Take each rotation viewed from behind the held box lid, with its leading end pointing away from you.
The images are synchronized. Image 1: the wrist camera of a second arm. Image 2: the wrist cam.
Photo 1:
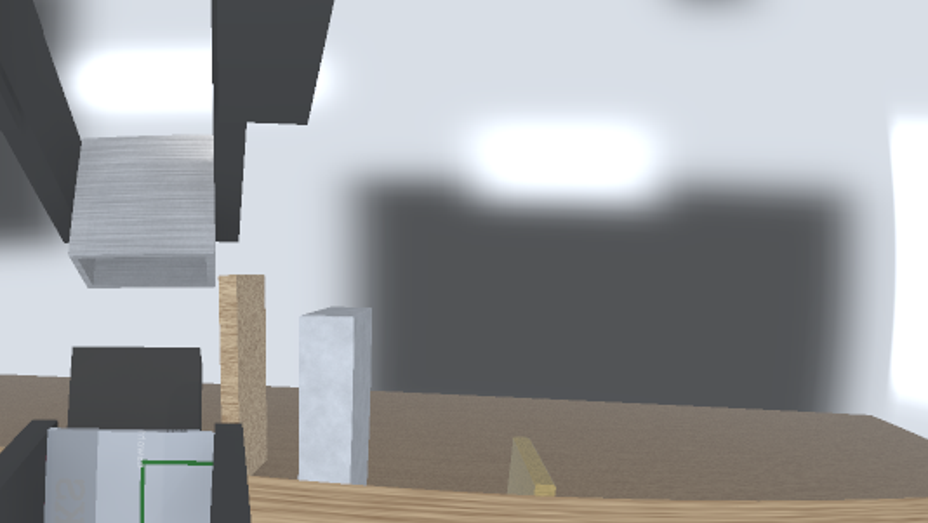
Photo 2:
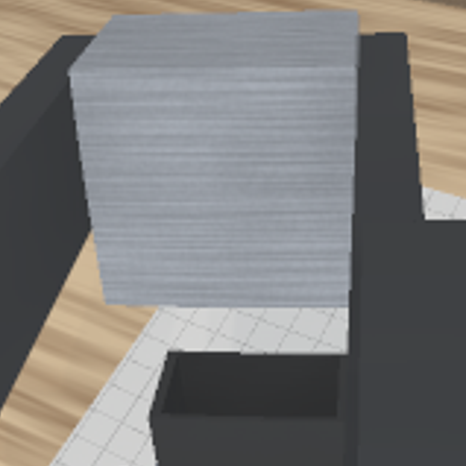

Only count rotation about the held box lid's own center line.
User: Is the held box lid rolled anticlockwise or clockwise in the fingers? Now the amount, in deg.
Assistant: 0.0 deg
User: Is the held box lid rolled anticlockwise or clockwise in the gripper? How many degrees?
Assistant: 0.0 deg
